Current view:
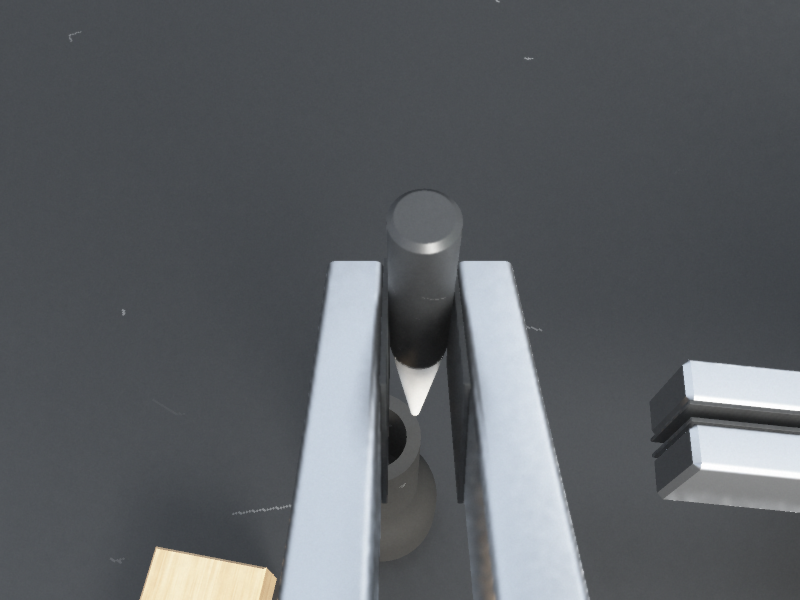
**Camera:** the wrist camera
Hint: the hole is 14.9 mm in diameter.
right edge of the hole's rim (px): x=406, y=435
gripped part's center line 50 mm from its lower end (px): x=419, y=315
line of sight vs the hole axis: 17°
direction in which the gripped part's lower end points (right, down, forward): [0.00, 0.45, 0.89]
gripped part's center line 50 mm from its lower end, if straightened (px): x=419, y=315
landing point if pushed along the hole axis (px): x=414, y=420
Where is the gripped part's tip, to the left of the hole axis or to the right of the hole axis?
right
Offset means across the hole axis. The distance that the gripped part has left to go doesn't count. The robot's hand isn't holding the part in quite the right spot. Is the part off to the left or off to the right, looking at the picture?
It's off to the right.
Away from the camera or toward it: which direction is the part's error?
Away from the camera.
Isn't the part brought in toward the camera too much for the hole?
No
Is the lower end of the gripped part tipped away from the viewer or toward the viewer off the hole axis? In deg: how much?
0°
